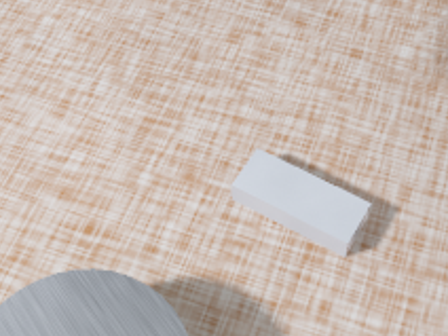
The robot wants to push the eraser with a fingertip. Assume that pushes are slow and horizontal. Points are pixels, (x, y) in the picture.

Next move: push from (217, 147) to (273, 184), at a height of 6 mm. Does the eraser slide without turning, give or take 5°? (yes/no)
yes
